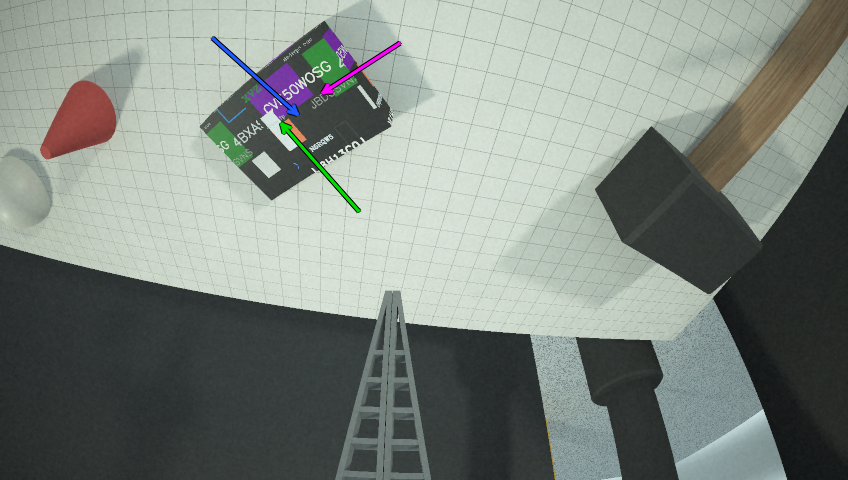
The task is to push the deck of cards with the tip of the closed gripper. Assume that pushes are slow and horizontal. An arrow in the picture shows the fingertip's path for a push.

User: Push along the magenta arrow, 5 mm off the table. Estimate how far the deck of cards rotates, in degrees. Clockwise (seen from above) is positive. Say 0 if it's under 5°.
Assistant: 0
